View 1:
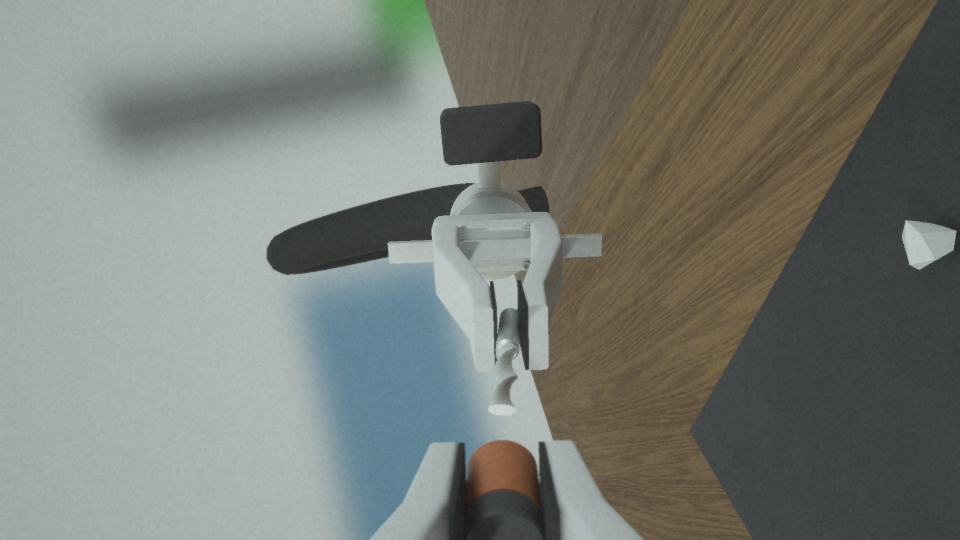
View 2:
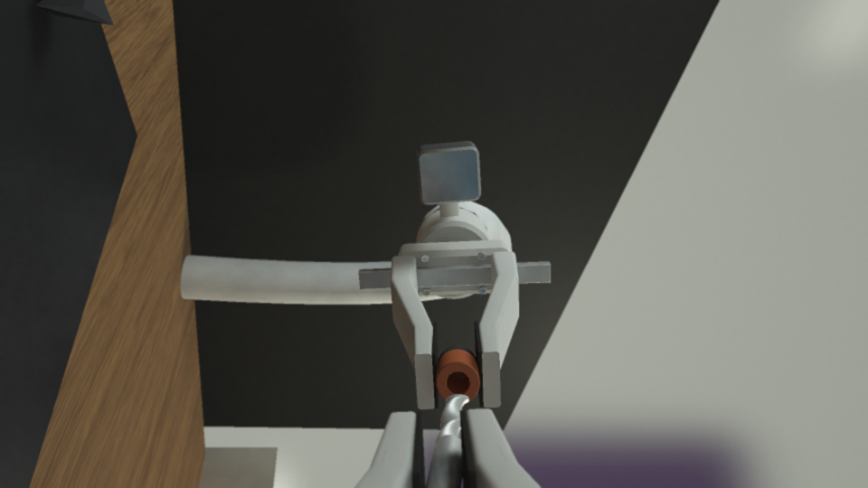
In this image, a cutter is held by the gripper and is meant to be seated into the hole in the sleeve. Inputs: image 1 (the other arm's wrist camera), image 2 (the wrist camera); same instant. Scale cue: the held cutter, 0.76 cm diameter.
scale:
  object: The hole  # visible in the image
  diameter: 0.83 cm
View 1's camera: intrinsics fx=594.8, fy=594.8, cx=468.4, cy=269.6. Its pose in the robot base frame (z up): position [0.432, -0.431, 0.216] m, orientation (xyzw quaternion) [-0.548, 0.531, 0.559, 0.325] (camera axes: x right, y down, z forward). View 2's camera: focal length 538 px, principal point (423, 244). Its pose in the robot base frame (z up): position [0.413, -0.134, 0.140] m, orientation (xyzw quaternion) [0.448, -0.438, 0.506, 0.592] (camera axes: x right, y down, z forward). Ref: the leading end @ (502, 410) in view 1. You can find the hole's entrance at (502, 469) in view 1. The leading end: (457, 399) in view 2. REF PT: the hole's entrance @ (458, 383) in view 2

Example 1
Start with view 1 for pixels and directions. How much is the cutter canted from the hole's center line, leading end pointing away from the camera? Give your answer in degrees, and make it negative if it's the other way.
1
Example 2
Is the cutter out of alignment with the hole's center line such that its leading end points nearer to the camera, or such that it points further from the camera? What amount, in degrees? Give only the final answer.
Further, 1°
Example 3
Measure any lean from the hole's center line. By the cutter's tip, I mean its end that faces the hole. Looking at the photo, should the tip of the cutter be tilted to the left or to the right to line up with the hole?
To the right.
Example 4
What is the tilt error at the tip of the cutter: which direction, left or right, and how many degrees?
Left, 4°
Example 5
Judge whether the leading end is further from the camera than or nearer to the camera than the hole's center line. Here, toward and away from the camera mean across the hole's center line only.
Nearer
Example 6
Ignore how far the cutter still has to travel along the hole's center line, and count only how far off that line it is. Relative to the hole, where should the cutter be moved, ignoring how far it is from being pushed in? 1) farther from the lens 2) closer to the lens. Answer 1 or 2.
1
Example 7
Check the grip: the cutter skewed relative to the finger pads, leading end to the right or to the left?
Left
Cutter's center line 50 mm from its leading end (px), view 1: (508, 334)
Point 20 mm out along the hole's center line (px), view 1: (501, 423)
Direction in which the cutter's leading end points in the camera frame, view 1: [-0.10, 0.29, -0.95]
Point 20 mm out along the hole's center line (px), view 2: (458, 403)
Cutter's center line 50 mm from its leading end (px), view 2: (445, 474)
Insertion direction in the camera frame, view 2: [0.05, -0.06, 1.00]
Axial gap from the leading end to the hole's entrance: 23 mm
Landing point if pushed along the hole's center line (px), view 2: (456, 377)
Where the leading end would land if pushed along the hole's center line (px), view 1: (504, 461)
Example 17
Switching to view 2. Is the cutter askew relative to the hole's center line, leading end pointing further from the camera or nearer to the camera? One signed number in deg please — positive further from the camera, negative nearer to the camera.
1
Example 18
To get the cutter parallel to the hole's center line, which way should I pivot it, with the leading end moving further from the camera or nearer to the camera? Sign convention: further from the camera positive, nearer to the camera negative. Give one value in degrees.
-1
